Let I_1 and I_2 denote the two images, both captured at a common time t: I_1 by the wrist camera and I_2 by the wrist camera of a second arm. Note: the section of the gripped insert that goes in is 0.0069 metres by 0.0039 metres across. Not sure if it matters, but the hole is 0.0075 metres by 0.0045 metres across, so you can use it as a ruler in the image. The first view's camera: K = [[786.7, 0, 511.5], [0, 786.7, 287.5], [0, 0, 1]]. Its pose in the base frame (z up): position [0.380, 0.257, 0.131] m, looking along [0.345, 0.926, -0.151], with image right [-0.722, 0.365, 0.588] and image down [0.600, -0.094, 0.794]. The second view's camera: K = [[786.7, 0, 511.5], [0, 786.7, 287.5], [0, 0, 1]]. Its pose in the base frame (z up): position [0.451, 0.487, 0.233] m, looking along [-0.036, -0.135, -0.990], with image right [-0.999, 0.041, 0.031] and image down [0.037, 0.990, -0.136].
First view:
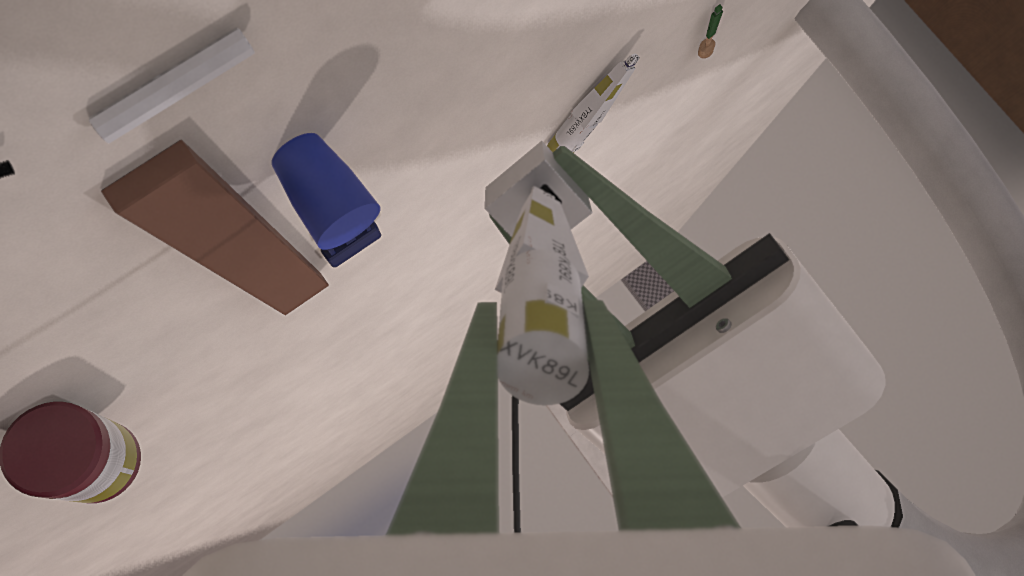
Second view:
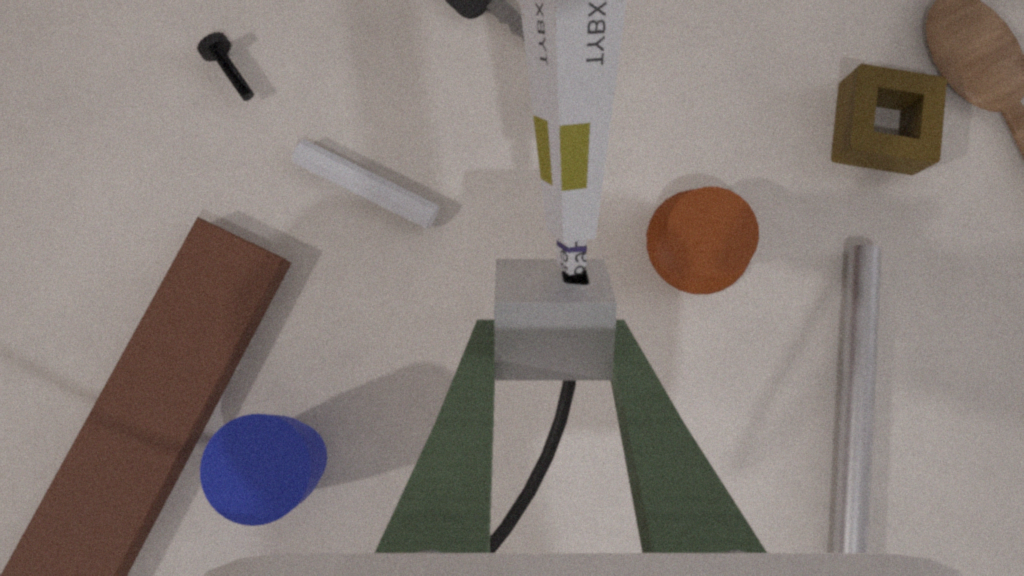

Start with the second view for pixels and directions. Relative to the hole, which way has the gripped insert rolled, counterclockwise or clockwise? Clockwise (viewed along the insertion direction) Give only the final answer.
counterclockwise

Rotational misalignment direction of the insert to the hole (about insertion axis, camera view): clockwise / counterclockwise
counterclockwise

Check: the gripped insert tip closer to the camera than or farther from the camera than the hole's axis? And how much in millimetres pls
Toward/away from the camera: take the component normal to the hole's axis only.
farther, 2.0 mm

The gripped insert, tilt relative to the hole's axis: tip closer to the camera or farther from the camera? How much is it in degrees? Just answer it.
closer, 1.9°

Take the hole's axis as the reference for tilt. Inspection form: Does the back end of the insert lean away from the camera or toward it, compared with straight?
The back end leans 1.9° away from the camera.

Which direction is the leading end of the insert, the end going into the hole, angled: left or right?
right

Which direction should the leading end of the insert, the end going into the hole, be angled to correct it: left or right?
left

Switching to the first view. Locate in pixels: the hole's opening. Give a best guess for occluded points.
(547, 198)

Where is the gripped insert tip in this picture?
(540, 195)

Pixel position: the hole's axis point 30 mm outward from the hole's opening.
(554, 245)

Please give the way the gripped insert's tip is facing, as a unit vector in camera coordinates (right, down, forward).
[0.03, -0.48, 0.88]

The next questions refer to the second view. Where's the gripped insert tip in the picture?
(570, 270)

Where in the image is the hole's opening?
(575, 276)

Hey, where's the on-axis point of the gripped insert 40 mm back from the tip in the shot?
(571, 56)

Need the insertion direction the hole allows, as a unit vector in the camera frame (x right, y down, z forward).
[0.00, 0.91, 0.41]

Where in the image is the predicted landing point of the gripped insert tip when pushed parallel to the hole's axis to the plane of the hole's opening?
(570, 272)

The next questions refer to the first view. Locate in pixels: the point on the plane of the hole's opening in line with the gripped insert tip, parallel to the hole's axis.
(540, 194)
